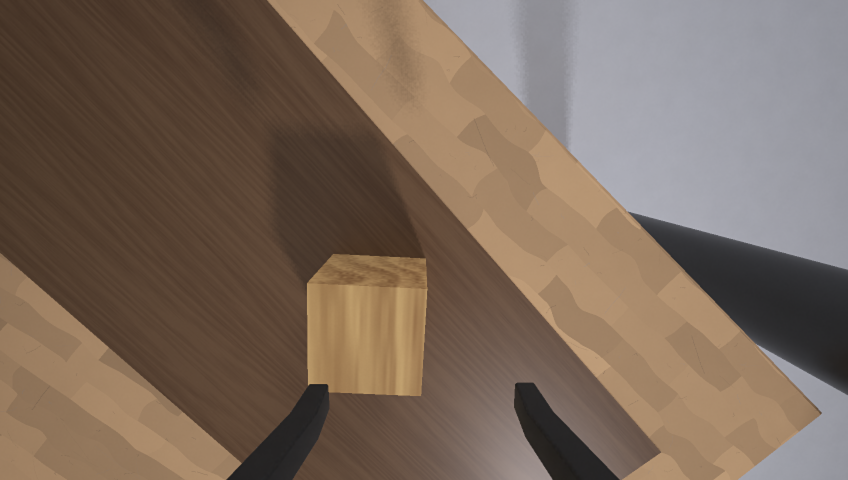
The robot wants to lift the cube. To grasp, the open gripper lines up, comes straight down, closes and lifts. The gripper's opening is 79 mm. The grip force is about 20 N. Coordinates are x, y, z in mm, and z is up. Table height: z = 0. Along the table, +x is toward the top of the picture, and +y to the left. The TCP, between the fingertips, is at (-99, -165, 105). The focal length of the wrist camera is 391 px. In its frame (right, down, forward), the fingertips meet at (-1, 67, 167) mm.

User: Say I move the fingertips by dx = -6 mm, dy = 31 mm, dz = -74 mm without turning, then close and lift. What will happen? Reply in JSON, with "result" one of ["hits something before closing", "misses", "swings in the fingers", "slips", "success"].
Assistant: {"result": "success"}

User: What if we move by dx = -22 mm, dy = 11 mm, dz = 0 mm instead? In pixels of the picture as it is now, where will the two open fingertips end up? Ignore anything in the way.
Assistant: (307, 441) and (487, 440)

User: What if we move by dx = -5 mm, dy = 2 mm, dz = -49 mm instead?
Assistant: (345, 351) and (488, 350)
